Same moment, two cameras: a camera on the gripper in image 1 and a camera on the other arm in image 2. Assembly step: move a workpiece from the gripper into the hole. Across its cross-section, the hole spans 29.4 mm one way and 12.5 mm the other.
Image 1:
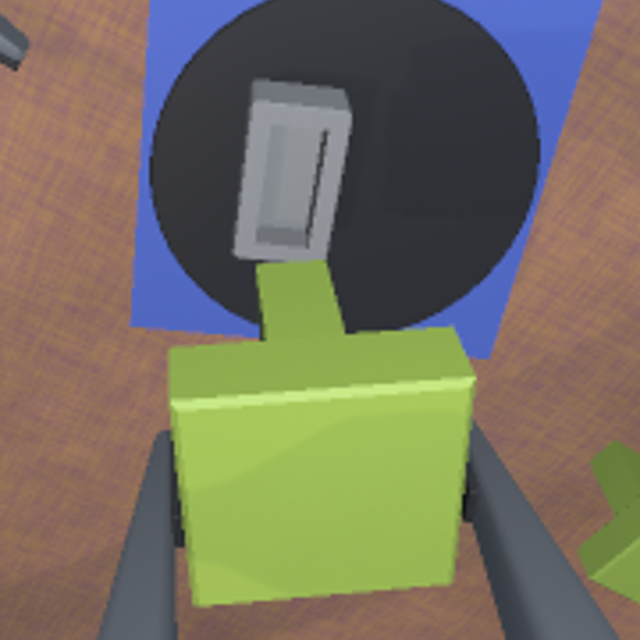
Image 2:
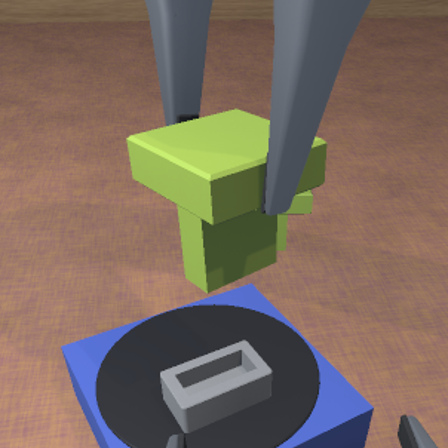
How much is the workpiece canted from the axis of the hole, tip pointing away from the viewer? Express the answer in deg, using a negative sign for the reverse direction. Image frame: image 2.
-3
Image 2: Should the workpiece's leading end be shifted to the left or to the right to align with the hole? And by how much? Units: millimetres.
Left, 6.8 mm
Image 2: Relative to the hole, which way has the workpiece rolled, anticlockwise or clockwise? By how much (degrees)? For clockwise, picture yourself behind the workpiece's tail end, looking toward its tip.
Anticlockwise, 9°
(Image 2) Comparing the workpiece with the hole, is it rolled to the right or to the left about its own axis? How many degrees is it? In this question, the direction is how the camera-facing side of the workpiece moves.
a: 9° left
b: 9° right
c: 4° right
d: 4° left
b
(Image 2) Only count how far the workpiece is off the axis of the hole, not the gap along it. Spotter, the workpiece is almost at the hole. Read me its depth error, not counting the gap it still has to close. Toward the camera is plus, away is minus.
-2.5 mm
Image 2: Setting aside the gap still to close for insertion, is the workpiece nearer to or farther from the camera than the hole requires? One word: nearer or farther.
farther
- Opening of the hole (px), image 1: (290, 188)
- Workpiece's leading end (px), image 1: (292, 329)
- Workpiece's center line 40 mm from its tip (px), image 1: (321, 485)
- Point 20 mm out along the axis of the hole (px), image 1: (295, 230)
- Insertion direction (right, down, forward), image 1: [-0.02, -0.52, 0.86]
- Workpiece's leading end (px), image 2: (232, 269)
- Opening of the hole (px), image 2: (216, 371)
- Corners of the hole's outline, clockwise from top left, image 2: (174, 375), (241, 349), (257, 368), (188, 396)
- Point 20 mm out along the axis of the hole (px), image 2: (214, 332)
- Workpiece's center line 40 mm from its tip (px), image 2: (226, 150)
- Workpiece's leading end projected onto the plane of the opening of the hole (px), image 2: (233, 366)
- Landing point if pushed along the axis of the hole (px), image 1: (282, 216)
